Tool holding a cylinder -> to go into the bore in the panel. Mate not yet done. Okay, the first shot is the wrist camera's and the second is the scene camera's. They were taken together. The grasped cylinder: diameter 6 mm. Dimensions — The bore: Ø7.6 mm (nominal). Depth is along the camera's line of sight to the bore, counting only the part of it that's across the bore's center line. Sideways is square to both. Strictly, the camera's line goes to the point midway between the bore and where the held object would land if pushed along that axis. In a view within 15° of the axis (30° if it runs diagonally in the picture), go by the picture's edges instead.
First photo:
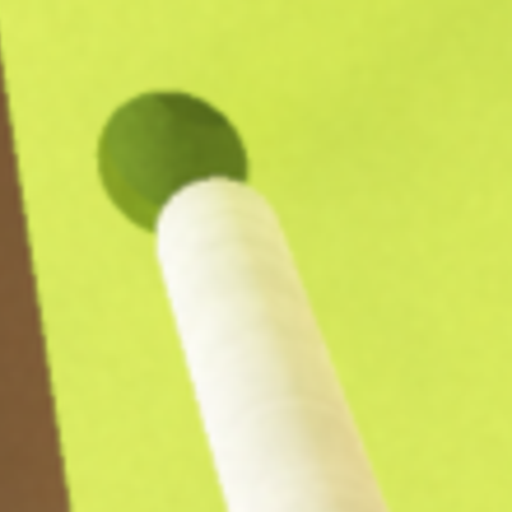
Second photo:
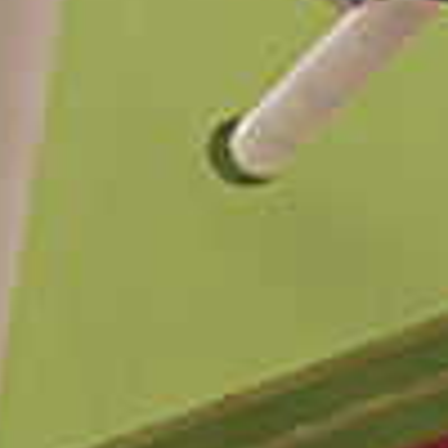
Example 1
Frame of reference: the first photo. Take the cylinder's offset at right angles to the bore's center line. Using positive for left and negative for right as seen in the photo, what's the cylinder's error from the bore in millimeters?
-3.2 mm
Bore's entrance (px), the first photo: [173, 165]
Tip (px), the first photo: [219, 240]
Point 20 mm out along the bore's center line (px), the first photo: [122, 311]
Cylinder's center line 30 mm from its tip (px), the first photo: [301, 491]
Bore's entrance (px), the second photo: [244, 151]
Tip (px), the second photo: [261, 146]
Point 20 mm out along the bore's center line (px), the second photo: [273, 66]
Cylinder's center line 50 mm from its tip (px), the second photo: [385, 21]
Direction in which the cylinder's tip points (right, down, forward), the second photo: [-0.22, 0.37, 0.90]
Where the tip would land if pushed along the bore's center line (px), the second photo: [249, 181]
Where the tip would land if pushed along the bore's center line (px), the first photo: [236, 183]
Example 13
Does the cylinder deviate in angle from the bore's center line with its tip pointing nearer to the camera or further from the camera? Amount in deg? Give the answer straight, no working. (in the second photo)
Further, 9°
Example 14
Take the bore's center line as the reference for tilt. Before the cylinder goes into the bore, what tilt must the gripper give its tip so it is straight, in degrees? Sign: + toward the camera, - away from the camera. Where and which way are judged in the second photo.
+9°
